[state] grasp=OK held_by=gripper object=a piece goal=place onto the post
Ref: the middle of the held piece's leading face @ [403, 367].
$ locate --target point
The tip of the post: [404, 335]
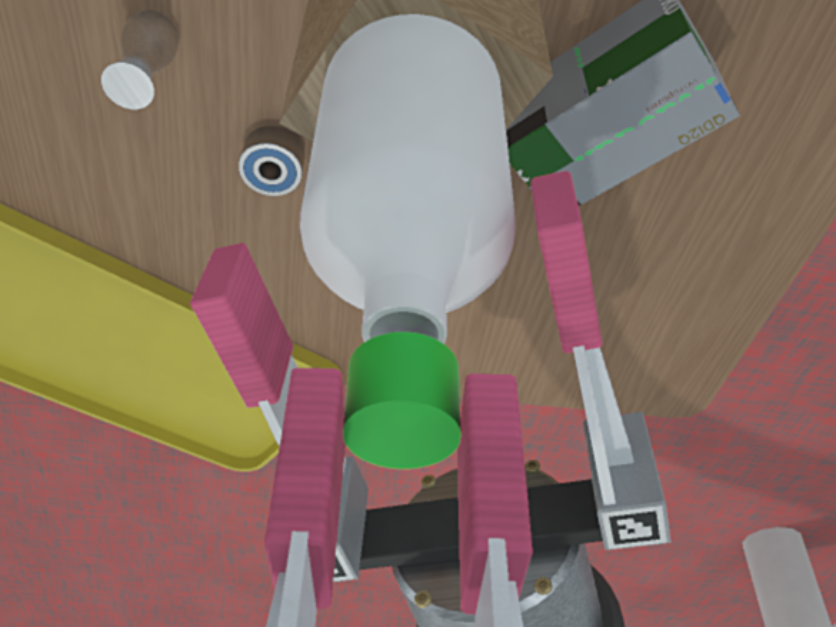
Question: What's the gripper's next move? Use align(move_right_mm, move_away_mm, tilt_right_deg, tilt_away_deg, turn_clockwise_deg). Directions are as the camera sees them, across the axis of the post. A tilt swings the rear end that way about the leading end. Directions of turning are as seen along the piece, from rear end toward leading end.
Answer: align(-0.1, 0.0, 0, 0, 0)
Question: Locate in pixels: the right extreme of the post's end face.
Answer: [446, 336]
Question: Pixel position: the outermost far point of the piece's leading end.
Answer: [402, 401]
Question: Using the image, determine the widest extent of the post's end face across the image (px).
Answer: 84 px
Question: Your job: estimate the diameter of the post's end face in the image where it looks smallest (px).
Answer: 56 px
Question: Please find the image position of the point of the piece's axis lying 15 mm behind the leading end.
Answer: [401, 430]
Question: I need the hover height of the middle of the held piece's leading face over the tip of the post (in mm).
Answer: 8.6 mm
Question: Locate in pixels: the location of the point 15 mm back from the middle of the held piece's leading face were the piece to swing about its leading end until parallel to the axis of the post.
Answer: [401, 430]
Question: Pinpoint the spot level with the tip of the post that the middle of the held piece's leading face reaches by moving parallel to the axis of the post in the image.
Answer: [404, 335]
